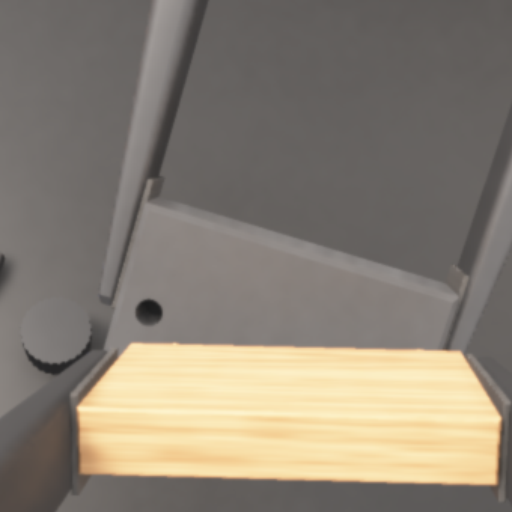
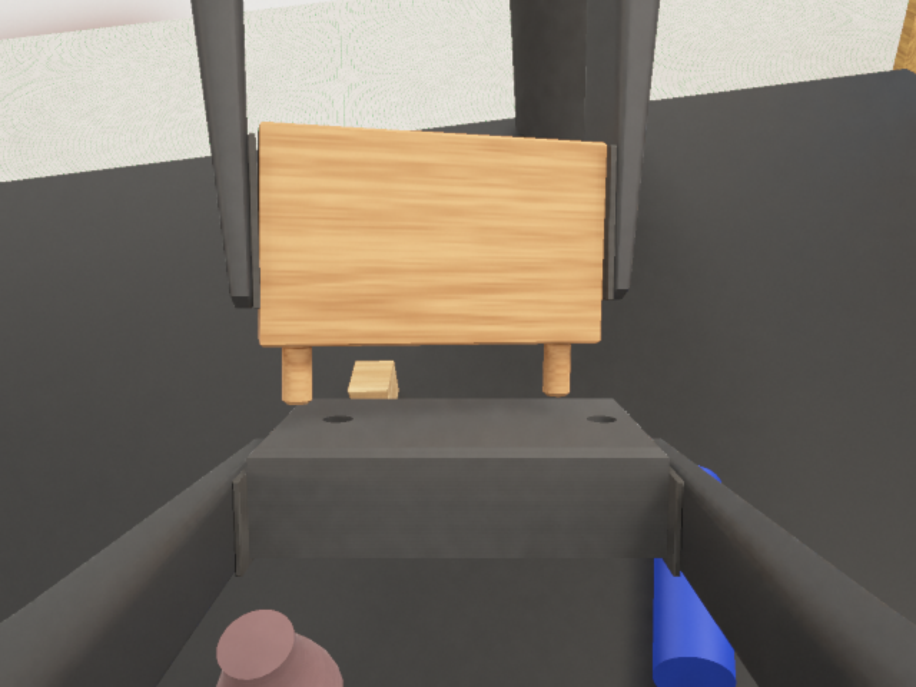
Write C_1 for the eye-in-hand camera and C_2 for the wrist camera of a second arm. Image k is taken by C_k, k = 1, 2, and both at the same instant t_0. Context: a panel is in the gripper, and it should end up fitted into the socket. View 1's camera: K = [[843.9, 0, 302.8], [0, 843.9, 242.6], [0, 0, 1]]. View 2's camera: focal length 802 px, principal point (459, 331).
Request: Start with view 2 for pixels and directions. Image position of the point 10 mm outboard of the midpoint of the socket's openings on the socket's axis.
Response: (470, 359)
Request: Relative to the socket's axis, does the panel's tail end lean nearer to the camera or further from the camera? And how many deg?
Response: 1° further
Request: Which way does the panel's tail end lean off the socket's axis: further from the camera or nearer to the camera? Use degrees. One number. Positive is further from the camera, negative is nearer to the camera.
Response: 1
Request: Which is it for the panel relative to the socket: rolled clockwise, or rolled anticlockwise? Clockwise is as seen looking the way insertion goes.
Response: anticlockwise
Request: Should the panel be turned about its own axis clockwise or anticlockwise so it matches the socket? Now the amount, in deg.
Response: 16° clockwise
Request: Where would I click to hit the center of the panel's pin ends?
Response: (432, 399)
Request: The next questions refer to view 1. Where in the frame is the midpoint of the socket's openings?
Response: (263, 346)
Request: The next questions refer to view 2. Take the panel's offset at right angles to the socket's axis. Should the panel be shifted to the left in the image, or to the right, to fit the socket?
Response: It should be shifted to the right.
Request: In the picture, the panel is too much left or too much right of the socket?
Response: Too much left
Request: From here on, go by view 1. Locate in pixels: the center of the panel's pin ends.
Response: (296, 357)
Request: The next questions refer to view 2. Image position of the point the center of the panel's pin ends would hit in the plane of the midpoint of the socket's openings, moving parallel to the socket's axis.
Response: (432, 420)
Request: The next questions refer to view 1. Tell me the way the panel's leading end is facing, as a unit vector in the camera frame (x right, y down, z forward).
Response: [0.02, -0.14, 0.99]
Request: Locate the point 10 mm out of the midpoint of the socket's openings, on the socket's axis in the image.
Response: (261, 360)
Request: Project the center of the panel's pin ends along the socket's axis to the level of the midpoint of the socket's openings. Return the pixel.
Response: (296, 353)
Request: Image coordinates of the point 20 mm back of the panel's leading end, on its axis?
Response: (292, 393)
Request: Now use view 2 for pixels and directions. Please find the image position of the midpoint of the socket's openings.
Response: (469, 419)
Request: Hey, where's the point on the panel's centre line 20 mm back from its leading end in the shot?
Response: (434, 276)
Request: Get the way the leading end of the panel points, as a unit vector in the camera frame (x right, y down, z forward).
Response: [-0.02, 1.00, 0.09]
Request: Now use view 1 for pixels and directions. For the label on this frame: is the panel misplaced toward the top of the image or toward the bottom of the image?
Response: Bottom
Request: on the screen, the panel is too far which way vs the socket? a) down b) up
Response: a
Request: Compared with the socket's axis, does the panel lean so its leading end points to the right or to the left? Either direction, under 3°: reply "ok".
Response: ok
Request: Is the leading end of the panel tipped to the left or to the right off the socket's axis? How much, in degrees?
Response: 1° right
